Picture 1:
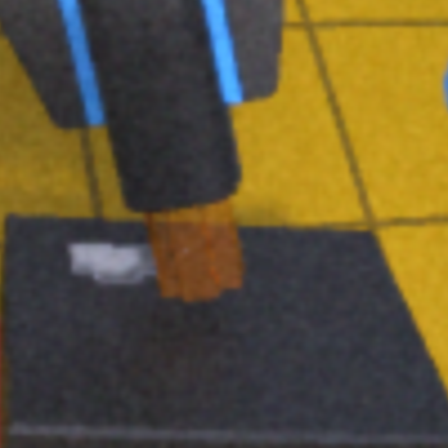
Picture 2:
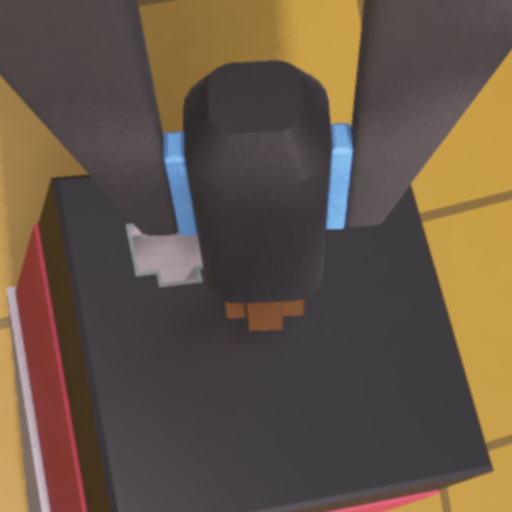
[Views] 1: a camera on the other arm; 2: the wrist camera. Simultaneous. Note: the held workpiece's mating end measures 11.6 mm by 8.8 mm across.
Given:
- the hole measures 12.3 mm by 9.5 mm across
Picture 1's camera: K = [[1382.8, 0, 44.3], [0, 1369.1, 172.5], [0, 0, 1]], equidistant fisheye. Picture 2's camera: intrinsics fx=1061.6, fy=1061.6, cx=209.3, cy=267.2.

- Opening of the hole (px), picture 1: (115, 259)
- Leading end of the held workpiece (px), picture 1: (203, 283)
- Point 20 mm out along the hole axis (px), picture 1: (129, 142)
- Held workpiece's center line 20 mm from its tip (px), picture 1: (177, 157)
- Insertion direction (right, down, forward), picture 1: [-0.08, 0.89, 0.45]
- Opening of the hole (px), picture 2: (172, 245)
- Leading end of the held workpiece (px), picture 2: (264, 297)
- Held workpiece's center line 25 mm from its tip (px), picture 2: (261, 223)
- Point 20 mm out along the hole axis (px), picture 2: (205, 193)
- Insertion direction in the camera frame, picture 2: [-0.26, 0.34, 0.90]
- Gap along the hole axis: 3 mm
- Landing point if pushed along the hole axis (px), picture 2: (258, 303)
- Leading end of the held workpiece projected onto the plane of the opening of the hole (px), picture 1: (200, 301)
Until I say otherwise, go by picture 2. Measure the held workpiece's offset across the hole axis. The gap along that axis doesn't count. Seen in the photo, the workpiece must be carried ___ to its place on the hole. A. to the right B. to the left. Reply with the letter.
B
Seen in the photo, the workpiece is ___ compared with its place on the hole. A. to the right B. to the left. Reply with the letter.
A
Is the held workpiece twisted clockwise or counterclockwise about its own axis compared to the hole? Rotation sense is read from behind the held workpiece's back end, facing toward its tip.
Clockwise
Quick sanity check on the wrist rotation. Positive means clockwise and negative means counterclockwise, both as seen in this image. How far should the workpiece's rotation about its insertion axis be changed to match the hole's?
-12°
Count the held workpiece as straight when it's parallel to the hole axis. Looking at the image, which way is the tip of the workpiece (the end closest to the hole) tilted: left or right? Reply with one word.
right
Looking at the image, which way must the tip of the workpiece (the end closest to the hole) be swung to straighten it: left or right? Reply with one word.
left
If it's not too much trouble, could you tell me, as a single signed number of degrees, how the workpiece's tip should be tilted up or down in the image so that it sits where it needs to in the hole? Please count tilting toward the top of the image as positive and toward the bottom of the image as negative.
+4°
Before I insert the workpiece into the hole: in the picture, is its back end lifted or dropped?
Lifted
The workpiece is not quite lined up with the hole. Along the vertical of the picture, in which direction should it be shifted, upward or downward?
Upward
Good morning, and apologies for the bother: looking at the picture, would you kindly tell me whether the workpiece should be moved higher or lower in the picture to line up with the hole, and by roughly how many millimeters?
Higher, by 8 mm
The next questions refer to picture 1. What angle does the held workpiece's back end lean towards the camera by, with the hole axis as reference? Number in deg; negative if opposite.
-5
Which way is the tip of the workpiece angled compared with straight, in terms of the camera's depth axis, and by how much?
Toward the camera, 5°
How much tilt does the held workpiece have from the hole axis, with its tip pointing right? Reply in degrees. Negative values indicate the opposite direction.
18
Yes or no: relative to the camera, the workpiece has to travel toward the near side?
No
